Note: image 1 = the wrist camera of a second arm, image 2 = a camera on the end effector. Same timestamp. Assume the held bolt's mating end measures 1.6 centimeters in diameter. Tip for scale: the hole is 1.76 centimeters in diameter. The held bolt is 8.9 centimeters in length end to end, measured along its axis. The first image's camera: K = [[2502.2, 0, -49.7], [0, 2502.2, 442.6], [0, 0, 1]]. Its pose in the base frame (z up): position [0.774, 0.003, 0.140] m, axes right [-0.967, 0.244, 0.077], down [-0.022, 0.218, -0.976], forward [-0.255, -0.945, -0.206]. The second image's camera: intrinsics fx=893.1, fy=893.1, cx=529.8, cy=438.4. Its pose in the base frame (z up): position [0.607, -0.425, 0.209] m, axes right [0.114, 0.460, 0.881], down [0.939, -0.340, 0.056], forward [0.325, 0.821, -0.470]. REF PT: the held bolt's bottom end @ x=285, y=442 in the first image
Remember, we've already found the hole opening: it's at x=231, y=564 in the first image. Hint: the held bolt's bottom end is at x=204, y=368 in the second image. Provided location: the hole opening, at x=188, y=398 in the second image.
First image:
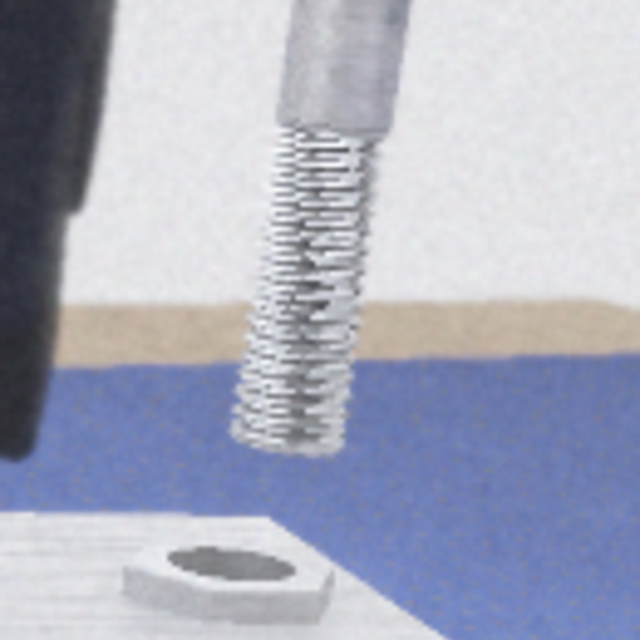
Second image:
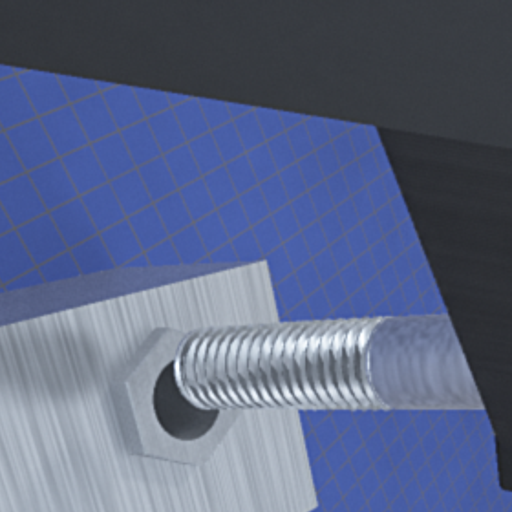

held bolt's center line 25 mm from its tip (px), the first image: x=312, y=263
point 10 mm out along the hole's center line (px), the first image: x=238, y=491
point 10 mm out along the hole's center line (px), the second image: x=222, y=400
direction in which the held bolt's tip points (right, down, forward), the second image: [-0.89, -0.02, 0.45]
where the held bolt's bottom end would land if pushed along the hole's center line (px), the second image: x=149, y=367
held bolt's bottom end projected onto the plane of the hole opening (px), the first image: x=273, y=551

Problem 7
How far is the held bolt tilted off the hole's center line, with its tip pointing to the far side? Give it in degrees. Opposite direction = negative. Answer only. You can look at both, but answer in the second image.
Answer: -2

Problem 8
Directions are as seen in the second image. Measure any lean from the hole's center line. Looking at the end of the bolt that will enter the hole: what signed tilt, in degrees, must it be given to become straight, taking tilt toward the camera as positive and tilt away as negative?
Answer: -2°

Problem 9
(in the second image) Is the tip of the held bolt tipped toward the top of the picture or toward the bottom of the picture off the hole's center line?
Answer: down

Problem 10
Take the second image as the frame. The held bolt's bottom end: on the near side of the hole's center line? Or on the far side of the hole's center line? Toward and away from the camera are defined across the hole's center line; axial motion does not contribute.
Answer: near side

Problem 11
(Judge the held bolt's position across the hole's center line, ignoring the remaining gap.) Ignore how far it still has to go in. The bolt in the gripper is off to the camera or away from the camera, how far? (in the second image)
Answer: To the camera, 9.6 mm.

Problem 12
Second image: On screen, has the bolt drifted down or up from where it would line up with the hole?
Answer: Up

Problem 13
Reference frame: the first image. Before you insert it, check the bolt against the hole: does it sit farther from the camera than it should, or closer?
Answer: Farther

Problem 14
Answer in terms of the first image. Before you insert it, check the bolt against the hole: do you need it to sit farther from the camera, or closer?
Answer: Closer
